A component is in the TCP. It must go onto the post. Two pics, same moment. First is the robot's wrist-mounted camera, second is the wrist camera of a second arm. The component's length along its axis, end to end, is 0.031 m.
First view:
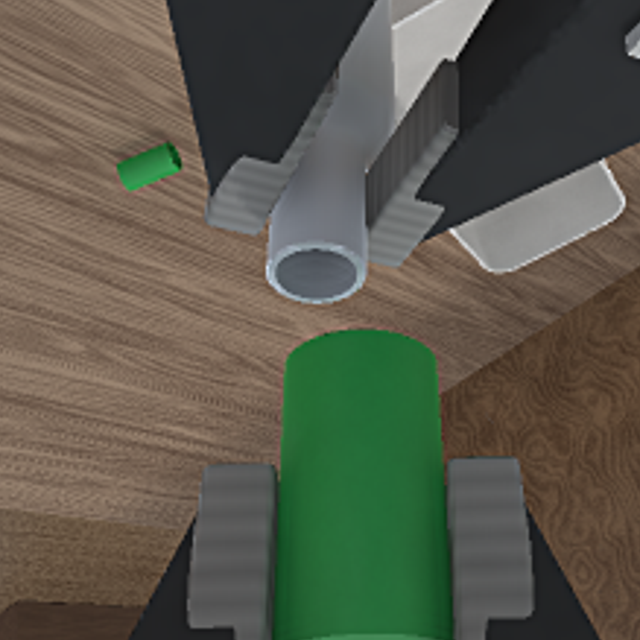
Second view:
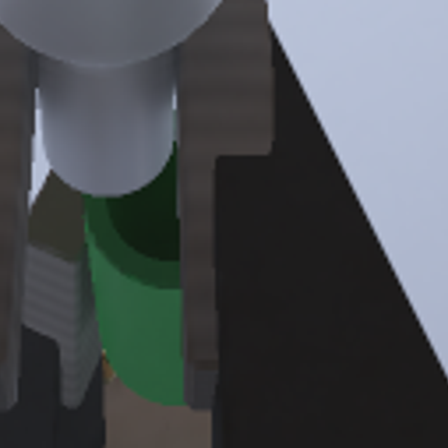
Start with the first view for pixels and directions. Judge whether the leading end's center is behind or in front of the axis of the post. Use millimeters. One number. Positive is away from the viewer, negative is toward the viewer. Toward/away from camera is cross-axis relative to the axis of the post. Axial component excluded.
2.7
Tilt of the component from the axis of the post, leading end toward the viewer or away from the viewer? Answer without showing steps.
Toward
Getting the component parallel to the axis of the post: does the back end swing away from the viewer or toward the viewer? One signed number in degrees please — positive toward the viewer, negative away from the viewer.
4.7
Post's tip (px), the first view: (316, 274)
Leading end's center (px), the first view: (360, 365)
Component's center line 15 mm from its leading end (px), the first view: (362, 490)
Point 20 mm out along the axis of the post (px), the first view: (311, 420)
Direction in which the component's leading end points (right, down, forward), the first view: [-0.04, -0.78, 0.63]
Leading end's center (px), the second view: (171, 192)
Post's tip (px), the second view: (108, 133)
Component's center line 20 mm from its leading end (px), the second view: (173, 277)
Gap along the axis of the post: 11.3 mm
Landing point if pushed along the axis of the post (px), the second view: (172, 127)
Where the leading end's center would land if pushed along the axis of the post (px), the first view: (360, 288)
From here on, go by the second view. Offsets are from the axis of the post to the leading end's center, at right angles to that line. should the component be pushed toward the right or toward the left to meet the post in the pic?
toward the left
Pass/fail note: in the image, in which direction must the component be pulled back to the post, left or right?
Left
